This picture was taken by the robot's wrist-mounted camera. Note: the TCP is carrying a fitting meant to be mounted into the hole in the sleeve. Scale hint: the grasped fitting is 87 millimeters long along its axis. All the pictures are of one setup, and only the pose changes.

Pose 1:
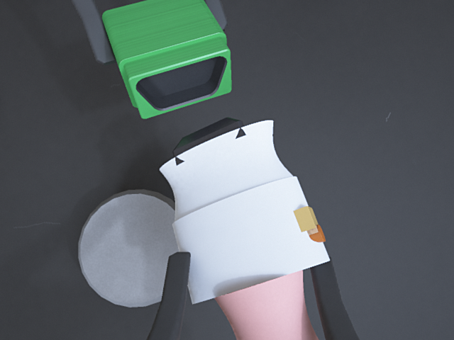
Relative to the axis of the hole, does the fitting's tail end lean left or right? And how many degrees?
7.0° left
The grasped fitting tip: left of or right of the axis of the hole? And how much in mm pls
1.0 mm right

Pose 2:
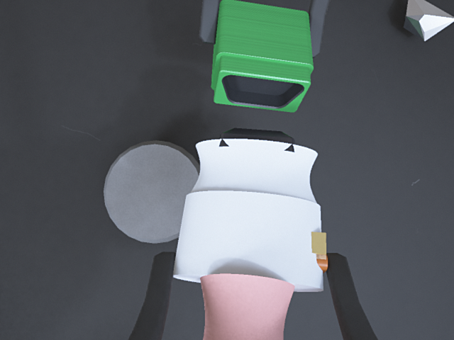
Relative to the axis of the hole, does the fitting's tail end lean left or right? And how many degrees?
3.4° left
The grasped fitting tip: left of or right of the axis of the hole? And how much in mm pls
1.4 mm left

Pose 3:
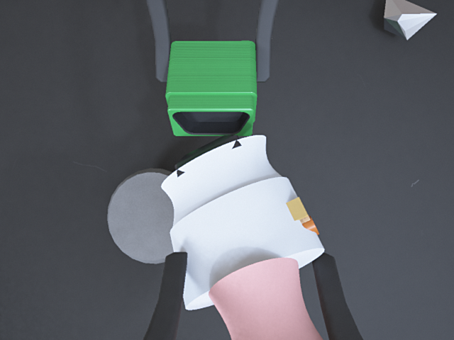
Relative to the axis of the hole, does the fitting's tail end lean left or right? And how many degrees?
16.5° right
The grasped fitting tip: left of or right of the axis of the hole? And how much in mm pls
0.9 mm left

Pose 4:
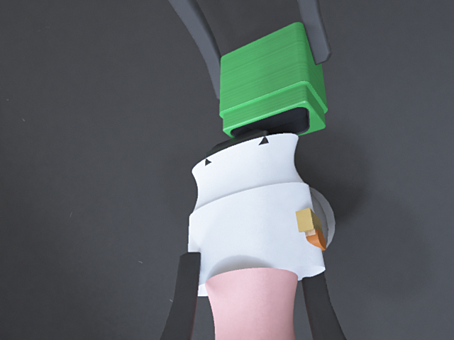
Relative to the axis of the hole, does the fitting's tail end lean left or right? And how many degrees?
3.1° right
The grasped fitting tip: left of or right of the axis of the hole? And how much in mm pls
13.1 mm left

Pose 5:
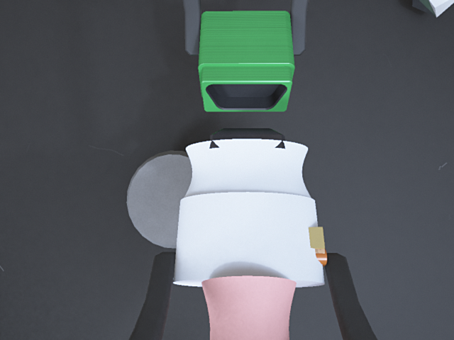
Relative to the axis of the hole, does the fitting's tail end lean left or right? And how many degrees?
0.0°
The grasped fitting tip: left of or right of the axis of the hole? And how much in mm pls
0.0 mm

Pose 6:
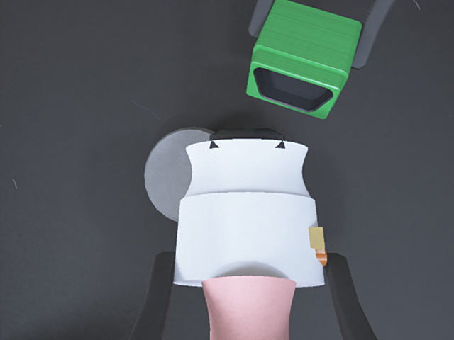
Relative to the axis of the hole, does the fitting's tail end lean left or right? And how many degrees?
19.4° right
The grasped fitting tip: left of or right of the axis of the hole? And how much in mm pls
10.2 mm left

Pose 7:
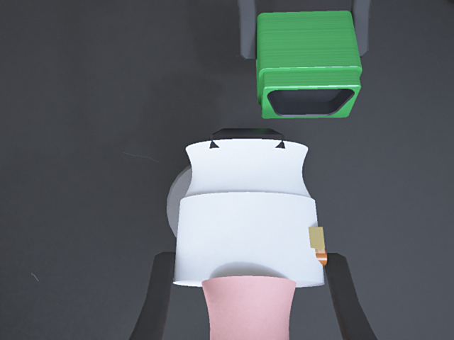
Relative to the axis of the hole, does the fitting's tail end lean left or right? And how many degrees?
0.0°
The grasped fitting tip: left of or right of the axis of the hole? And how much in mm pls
24.7 mm left

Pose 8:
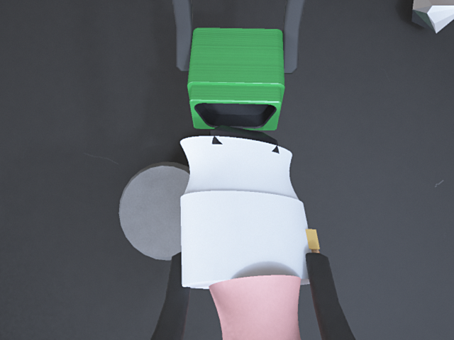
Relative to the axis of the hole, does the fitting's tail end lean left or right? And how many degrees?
7.1° right
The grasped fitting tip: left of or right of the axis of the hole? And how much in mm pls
1.3 mm right
